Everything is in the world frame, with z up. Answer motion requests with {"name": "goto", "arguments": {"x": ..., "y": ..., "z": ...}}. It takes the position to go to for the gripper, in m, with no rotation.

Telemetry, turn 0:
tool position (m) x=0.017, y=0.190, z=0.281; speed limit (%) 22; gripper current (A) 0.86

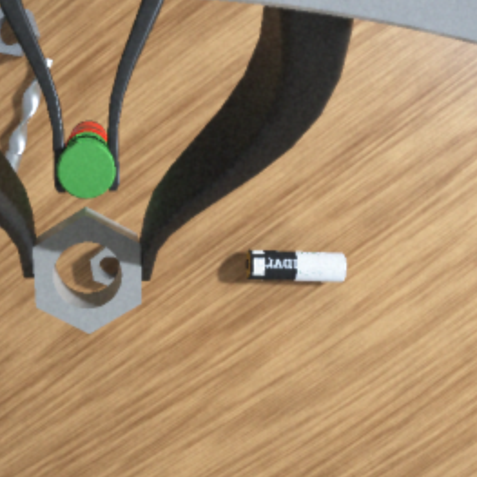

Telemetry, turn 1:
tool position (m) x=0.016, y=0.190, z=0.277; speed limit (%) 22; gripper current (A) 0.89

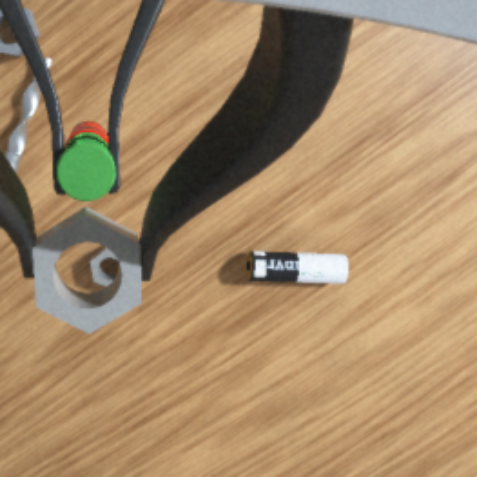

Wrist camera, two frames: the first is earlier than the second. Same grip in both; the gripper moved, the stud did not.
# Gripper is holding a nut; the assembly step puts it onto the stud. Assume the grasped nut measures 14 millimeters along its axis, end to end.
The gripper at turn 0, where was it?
x=0.017, y=0.190, z=0.281

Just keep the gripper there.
{"name": "goto", "arguments": {"x": 0.016, "y": 0.190, "z": 0.277}}
